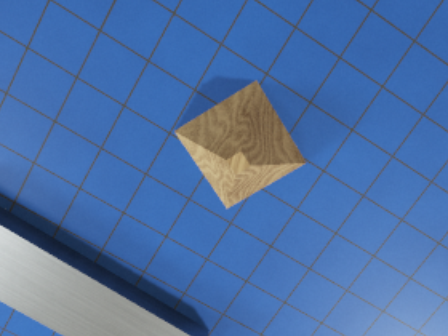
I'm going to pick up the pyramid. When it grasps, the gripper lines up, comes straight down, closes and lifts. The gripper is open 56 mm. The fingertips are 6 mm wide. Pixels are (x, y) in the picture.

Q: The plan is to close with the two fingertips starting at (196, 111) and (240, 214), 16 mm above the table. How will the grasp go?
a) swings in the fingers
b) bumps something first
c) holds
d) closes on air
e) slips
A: e
